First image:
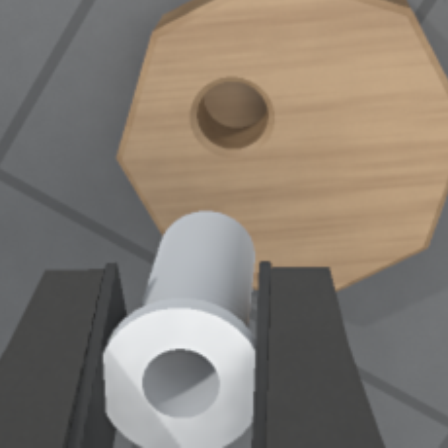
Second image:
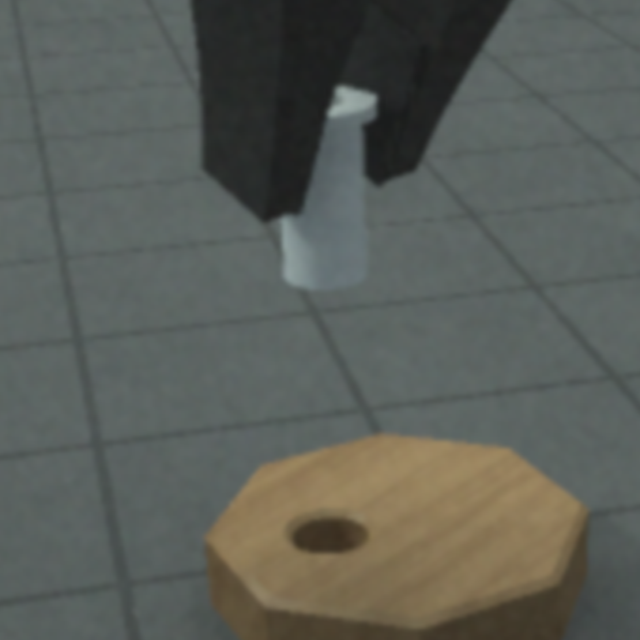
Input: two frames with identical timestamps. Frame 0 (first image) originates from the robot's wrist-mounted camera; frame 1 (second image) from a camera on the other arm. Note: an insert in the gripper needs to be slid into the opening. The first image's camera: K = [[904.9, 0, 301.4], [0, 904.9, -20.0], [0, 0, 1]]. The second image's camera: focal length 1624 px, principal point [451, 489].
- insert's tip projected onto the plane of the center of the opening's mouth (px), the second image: [339, 535]
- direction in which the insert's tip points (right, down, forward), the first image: [0.00, -0.19, 0.98]
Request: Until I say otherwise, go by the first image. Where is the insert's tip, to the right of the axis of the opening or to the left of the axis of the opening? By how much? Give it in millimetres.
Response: right, 0.5 mm
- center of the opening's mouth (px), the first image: [232, 117]
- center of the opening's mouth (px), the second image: [329, 530]
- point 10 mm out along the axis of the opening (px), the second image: [326, 479]
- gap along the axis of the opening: 47.3 mm
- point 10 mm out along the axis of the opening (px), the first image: [228, 137]
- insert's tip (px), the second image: [326, 274]
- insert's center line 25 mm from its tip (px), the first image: [183, 370]
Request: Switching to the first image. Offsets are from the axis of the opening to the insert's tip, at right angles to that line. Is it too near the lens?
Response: No
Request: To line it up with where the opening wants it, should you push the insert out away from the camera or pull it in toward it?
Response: Pull in
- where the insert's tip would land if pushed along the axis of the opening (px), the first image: [232, 130]
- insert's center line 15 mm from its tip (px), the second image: [321, 181]
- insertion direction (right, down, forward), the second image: [0.01, 0.88, 0.48]
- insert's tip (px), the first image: [207, 255]
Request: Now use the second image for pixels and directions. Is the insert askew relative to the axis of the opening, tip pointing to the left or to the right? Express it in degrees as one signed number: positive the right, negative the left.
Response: 0
